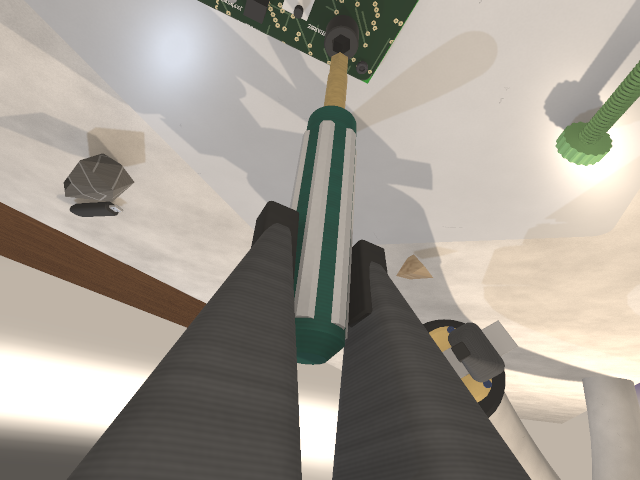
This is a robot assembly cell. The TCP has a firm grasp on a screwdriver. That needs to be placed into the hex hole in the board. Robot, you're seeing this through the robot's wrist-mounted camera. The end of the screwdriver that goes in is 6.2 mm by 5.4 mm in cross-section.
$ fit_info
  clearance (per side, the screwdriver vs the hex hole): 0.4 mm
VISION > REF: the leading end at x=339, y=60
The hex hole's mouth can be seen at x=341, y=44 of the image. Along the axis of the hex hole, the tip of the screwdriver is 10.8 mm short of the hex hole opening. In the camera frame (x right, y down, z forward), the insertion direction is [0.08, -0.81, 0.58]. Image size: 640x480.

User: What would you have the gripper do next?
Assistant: Roll the screwdriver 6.0 deg counterclockwise, as seen from its tail end. Then slide it straight in.
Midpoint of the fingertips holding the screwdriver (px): x=323, y=234
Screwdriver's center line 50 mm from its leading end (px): x=327, y=170
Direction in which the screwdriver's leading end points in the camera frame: [0.09, -0.83, 0.55]
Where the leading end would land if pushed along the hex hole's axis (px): x=341, y=44
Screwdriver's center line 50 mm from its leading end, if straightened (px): x=329, y=166
